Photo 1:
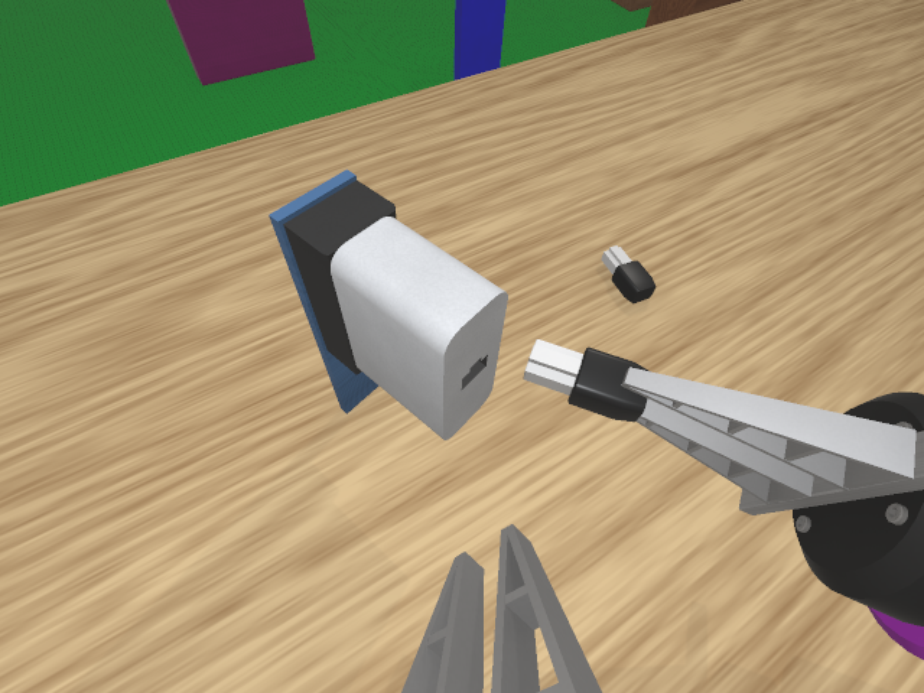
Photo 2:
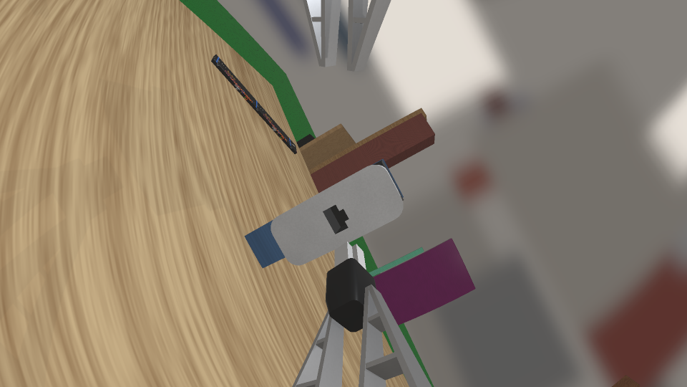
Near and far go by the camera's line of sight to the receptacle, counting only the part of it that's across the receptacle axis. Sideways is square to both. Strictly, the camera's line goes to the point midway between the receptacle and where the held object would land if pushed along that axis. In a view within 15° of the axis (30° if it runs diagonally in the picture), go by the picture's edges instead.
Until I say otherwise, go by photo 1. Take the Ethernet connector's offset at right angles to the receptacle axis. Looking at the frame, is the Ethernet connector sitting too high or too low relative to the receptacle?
Too high
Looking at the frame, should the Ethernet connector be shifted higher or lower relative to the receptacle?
Lower
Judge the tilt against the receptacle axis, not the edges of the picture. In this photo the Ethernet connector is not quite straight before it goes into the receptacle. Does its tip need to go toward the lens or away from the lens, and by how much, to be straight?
Away from the lens, 9°
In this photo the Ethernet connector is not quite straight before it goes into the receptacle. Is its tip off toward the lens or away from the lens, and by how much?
Toward the lens, 9°
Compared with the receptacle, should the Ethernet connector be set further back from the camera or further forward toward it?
Further forward
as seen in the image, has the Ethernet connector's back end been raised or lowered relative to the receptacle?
it's been raised.
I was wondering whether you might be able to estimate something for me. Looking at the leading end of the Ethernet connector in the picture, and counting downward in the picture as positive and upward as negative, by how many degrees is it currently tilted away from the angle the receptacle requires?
+17°
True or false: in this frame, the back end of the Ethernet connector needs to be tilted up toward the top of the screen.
False
